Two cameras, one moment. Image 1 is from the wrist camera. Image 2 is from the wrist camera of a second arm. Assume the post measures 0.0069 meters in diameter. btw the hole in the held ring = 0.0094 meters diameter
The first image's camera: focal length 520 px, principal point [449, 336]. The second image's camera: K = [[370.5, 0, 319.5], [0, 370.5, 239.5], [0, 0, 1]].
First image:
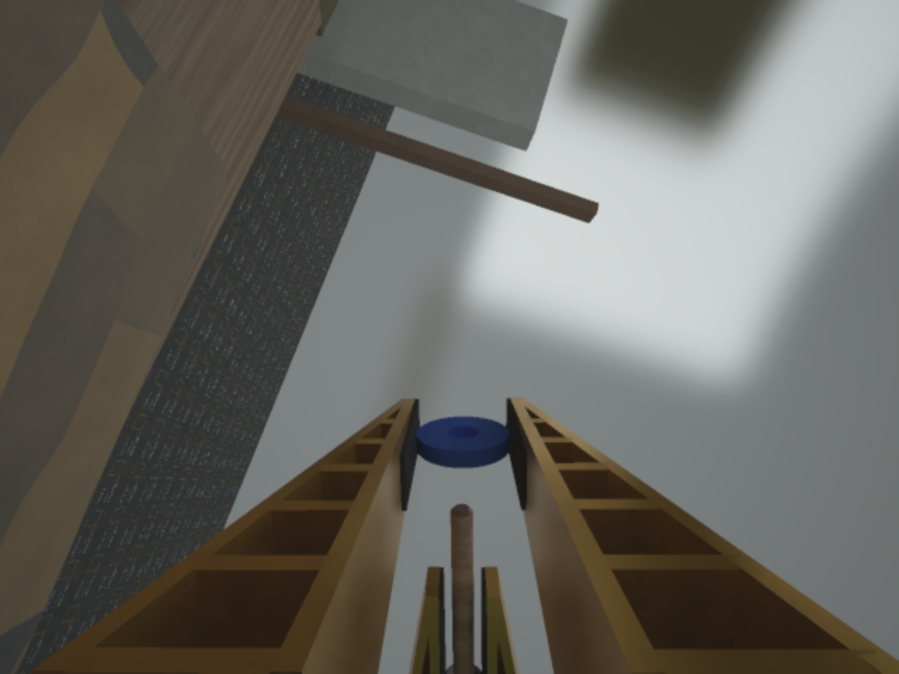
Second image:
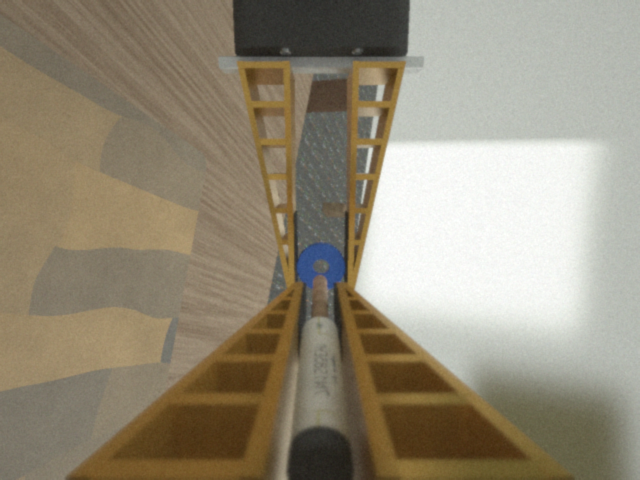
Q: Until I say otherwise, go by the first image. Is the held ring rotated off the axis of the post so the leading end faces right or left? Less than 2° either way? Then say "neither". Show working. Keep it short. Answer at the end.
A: Leading end at [463, 448]
10 mm back along its center line: [462, 415]
If it were straight, that would be at [462, 415]
The difference has a component of 0.0 px left
At about 3.47 px/mm, that's 0.0 / 3.47 = 0.0 mm
Its back end leans asin(0.0 / 10) = 0° that way
Answer: neither
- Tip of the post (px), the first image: [461, 507]
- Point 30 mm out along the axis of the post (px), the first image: [460, 412]
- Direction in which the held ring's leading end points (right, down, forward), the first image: [0.02, 0.98, 0.19]
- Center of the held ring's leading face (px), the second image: [321, 267]
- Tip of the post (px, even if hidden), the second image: [319, 280]
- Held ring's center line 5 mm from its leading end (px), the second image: [321, 265]
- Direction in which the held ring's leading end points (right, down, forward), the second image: [0.00, 0.20, -0.98]
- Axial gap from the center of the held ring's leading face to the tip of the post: 19.6 mm
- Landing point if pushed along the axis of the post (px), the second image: [321, 278]
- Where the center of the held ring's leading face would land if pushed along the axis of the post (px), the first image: [463, 509]
